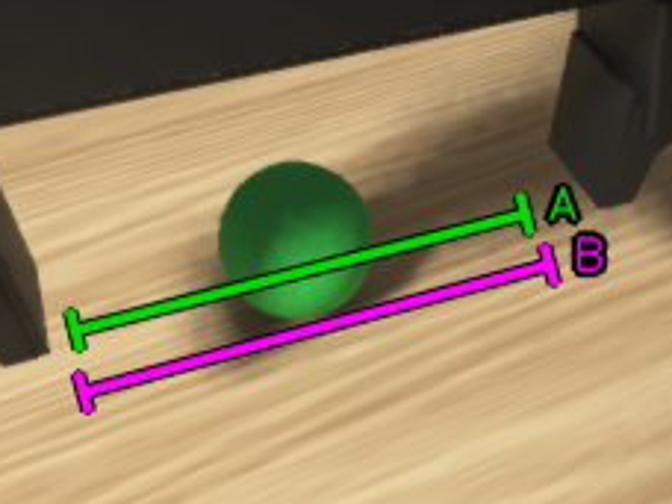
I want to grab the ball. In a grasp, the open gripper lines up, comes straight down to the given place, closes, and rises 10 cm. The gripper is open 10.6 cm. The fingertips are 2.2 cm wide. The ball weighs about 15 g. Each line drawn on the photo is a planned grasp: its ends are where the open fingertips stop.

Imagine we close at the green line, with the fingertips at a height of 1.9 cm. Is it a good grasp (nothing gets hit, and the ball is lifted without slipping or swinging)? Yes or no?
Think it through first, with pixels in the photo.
Open fingertips: (75, 330) and (525, 214)
Way in: clear.
The fingers overlap it by 1.7 cm from their tips.
Width at the pads: 3.5 cm
Once gripped, the pads press on it about 10° from head-on.
Weight: about 15 g
Center of mass: (296, 241), 0.9 cm horizontally from the middle of where it's gripped
The pads can hold that.
Answer: Yes
